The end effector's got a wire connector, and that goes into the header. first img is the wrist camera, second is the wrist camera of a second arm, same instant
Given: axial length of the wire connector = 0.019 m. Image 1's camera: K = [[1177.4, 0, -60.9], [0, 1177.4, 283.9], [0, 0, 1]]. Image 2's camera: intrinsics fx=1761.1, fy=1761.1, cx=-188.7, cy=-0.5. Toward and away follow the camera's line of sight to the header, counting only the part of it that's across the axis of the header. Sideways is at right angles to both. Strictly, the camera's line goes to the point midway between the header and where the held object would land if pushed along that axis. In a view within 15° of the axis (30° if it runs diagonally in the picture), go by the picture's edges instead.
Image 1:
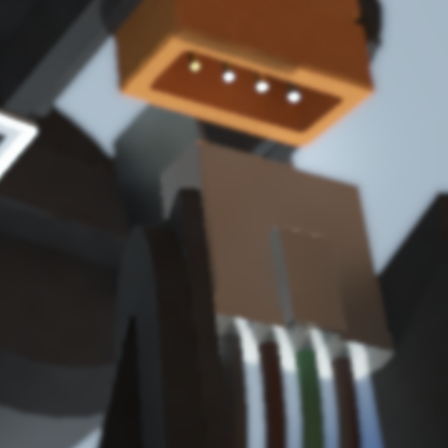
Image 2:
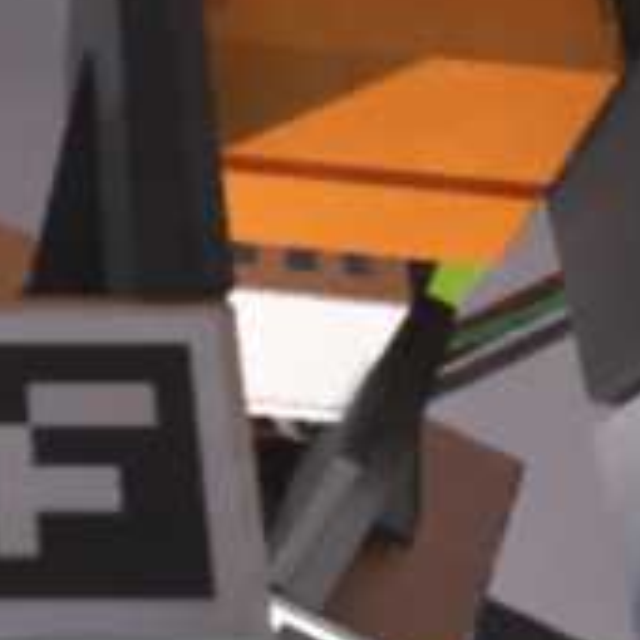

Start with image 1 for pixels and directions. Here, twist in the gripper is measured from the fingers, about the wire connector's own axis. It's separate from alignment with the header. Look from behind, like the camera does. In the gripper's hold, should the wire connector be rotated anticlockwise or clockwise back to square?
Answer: It should be rotated anticlockwise by 22 degrees.
